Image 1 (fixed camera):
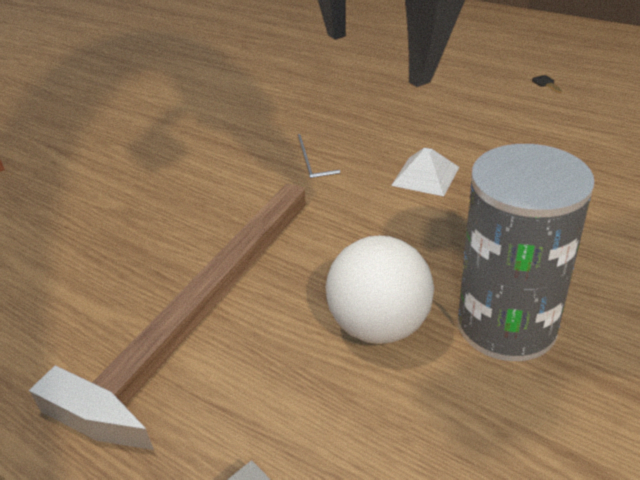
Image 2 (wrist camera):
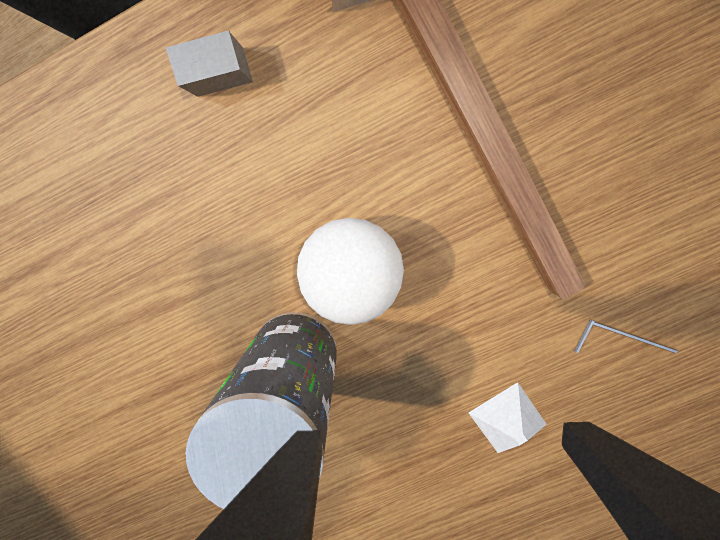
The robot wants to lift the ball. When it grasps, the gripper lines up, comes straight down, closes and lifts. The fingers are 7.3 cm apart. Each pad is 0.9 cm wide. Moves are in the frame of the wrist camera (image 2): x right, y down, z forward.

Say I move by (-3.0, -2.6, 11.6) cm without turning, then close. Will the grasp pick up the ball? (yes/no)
no

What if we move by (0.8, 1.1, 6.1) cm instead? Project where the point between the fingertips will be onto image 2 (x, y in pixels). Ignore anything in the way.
(430, 403)

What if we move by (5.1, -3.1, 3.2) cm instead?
(556, 321)
